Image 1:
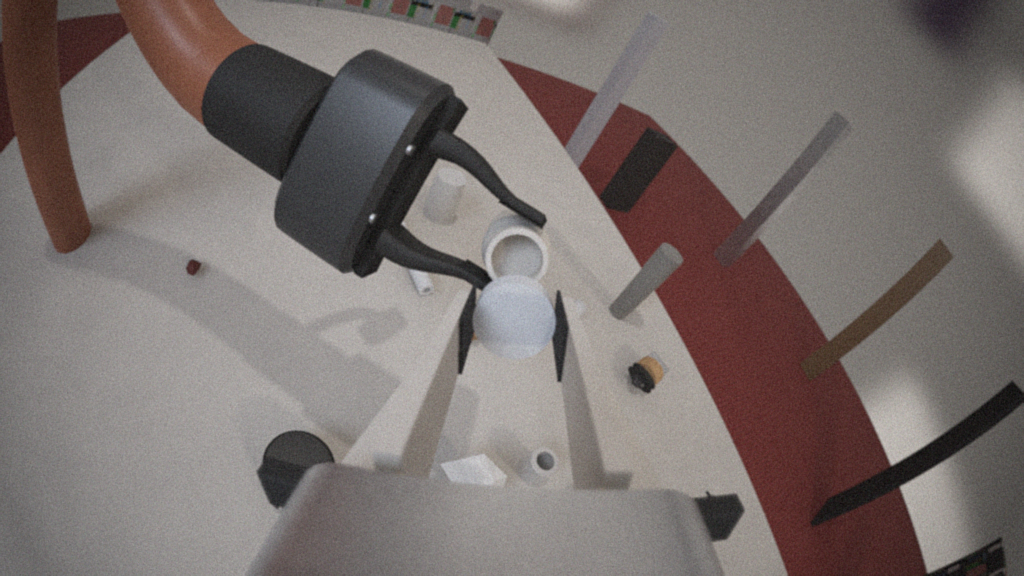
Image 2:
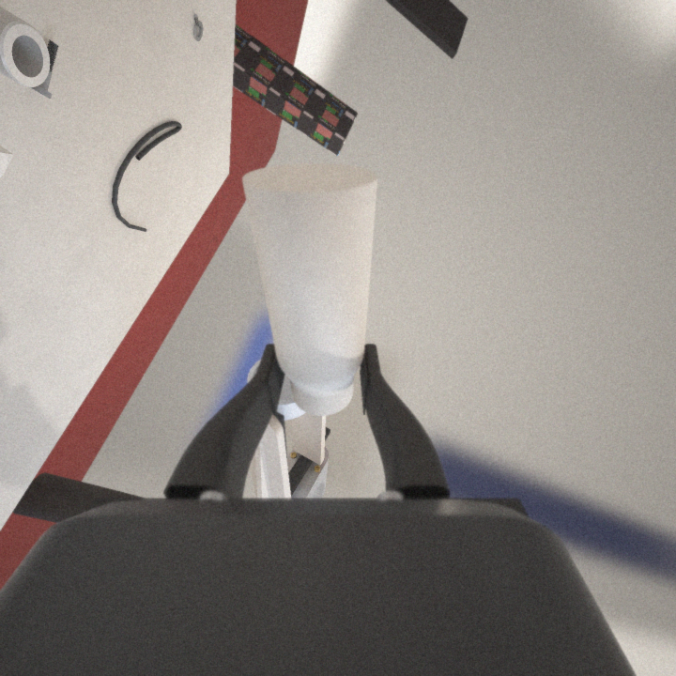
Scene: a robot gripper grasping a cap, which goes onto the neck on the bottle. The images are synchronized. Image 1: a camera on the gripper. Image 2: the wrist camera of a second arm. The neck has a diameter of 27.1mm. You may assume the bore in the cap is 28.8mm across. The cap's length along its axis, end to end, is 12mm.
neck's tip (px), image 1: (517, 260)
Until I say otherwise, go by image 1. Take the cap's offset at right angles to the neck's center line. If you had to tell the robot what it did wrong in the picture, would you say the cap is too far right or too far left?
I'd say it's too far left.
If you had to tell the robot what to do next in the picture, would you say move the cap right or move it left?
I'd say move it right.
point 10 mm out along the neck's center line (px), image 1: (517, 264)
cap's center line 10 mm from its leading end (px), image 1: (514, 321)
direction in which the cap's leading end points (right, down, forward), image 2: [0.08, -0.77, -0.64]
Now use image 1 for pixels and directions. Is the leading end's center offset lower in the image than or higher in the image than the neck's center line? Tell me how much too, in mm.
22.2 mm lower
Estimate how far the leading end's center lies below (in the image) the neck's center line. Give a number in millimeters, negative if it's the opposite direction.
22.2
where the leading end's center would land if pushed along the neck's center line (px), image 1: (514, 310)
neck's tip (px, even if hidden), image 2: (322, 390)
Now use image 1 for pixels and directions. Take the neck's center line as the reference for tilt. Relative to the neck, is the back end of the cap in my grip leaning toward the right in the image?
No
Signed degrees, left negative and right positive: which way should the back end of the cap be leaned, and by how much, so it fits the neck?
+2°
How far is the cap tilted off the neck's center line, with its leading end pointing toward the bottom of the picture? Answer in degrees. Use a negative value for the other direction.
-4
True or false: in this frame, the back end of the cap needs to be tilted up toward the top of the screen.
True
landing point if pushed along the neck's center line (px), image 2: (283, 372)
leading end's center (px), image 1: (514, 311)
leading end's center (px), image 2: (283, 375)
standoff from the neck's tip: 2.1 mm
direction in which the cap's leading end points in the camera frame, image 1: [0.04, -0.32, 0.95]
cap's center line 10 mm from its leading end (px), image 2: (284, 389)
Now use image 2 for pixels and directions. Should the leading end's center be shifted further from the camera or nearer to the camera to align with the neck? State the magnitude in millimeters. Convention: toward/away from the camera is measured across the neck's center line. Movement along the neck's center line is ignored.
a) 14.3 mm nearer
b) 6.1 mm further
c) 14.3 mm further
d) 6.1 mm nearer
a
